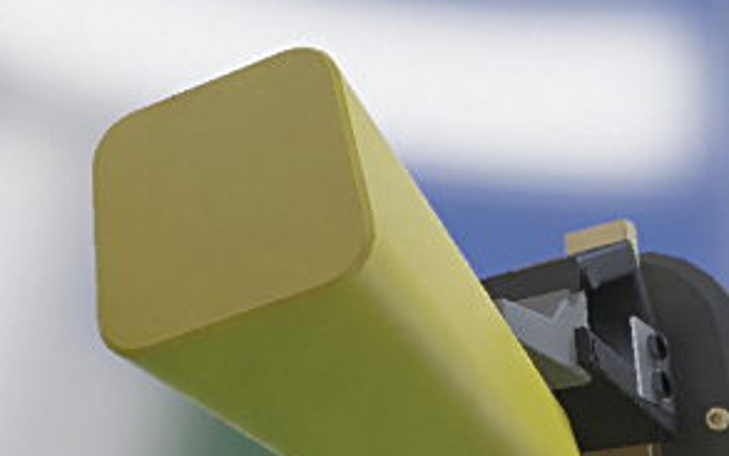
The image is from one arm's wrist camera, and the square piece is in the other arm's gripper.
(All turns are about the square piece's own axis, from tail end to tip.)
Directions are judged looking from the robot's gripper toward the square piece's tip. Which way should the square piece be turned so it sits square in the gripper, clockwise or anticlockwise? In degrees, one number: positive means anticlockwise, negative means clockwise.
14.1
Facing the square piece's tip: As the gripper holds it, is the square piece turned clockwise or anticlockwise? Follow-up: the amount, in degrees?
anticlockwise, 14.1°
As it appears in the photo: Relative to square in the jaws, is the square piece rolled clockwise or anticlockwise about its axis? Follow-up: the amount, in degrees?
anticlockwise, 14.1°
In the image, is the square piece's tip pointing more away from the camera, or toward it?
toward
